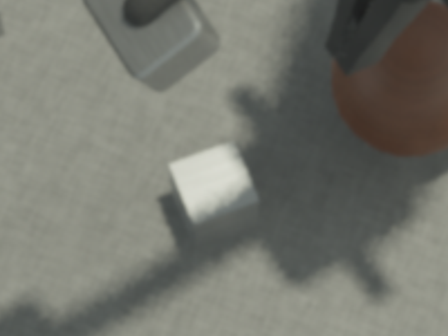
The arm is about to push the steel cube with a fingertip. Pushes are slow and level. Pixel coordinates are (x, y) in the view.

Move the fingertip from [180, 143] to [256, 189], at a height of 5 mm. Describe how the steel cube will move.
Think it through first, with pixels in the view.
In the view, it goes mostly right.
The center of mass is at [214, 195]. Projected to the push's height, it's at [214, 204].
The push's line passes above the center of mass.
Pushing right, above the center of mass, turns it clockwise.
Answer: It slides, and turns clockwise by about 45° (seen from above).
